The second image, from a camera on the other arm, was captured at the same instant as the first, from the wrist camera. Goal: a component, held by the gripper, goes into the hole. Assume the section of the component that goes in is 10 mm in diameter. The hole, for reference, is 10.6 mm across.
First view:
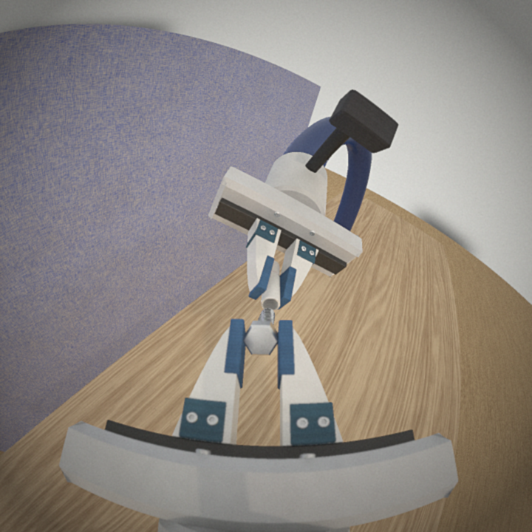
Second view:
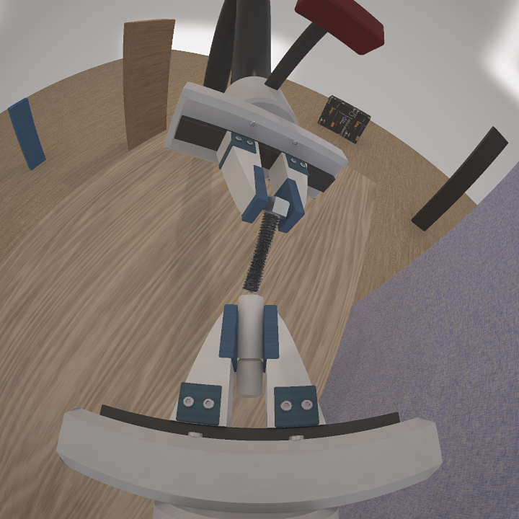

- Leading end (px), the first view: (267, 314)
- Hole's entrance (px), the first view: (270, 304)
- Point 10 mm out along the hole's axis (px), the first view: (270, 314)
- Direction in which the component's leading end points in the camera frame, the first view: [0.08, -0.05, 1.00]
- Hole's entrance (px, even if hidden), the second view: (251, 297)
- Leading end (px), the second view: (250, 290)
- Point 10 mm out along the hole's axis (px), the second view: (251, 279)
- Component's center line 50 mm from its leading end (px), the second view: (275, 204)
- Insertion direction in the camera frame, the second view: [-0.01, 0.91, -0.40]
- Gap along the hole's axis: 5 mm
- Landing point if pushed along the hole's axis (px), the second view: (249, 299)
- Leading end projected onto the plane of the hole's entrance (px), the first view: (268, 309)

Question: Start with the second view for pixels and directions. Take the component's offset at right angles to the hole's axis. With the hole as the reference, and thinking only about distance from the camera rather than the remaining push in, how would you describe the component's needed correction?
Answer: Closer to the camera

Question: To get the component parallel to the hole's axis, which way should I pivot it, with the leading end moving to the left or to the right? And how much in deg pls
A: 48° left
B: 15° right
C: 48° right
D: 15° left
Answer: B

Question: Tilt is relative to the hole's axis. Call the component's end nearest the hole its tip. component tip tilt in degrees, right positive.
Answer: -15

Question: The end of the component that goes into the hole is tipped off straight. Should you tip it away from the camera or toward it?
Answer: toward

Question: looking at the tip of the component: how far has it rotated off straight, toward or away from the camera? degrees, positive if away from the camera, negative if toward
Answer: +25°
